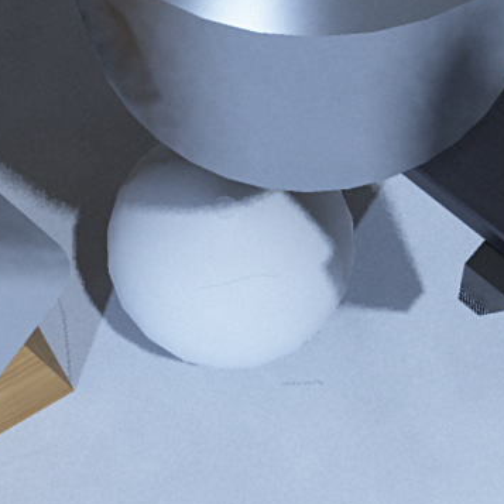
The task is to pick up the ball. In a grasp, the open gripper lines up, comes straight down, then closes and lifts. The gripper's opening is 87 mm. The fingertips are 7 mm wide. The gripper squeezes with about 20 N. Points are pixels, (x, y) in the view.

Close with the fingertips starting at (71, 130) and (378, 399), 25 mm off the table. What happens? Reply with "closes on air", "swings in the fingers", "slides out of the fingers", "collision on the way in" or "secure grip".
secure grip
